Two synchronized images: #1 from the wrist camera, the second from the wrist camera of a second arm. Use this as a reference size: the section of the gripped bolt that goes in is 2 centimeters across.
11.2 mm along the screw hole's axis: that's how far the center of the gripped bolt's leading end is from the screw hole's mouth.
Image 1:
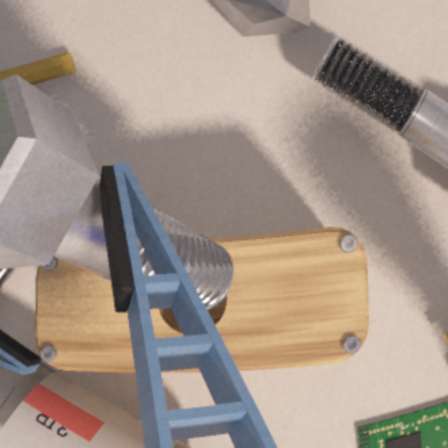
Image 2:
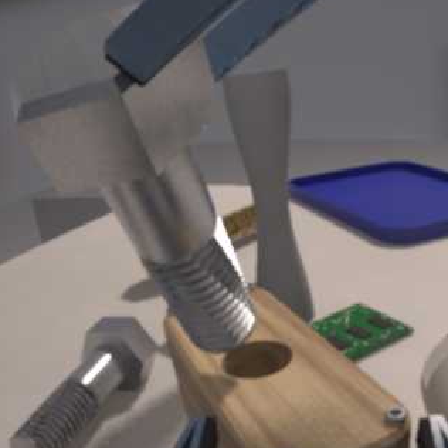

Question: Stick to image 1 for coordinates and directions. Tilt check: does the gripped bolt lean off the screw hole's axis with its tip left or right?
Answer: right
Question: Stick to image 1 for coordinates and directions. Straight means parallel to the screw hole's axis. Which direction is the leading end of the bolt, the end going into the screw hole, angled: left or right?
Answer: right
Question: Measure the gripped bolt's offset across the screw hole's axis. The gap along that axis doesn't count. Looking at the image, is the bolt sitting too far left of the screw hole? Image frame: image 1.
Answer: No
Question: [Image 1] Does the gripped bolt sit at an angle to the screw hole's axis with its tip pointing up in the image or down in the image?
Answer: down
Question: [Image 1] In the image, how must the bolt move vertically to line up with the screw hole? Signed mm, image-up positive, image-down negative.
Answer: -7 mm
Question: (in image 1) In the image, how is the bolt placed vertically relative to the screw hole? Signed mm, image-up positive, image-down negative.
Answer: +7 mm
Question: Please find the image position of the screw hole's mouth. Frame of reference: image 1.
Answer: (192, 300)
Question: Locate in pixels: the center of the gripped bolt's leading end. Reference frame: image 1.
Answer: (203, 277)
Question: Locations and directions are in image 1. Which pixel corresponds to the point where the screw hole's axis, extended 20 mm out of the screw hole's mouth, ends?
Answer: (183, 304)
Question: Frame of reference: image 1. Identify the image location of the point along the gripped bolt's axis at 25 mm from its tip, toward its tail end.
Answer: (151, 252)
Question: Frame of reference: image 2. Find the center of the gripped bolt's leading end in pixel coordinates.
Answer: (222, 323)
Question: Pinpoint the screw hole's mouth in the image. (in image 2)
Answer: (256, 358)
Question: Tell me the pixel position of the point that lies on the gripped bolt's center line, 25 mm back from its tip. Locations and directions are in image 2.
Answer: (193, 267)
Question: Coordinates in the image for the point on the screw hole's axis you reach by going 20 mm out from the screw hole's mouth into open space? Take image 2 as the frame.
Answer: (245, 293)
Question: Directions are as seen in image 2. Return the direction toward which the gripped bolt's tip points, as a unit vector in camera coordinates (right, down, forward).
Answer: [0.13, 0.53, 0.84]
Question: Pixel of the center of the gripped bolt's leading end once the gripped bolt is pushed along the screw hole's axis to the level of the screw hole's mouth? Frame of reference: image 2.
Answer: (229, 358)
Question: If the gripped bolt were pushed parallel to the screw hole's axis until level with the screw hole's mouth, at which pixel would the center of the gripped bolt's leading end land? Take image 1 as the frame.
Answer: (207, 276)
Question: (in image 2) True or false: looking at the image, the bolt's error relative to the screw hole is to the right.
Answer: False
